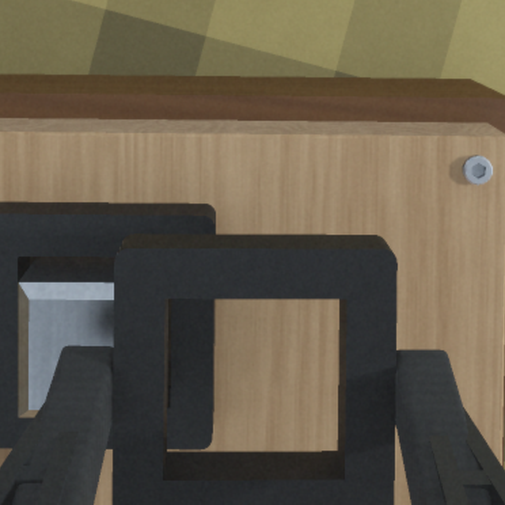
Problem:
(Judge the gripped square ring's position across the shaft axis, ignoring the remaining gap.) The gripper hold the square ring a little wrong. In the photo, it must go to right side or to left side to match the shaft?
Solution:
Left side
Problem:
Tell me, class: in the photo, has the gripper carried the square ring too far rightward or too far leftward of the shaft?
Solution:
It has carried it too far rightward.
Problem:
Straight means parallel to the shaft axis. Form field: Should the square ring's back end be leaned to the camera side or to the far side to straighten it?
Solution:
The back end should be leaned 2° to the far side.
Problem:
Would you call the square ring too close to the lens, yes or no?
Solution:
Yes
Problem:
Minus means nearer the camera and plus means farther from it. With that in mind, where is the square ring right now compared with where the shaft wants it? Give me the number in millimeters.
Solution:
-6.2 mm
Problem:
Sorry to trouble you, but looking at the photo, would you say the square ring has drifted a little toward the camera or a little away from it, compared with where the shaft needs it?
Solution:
toward
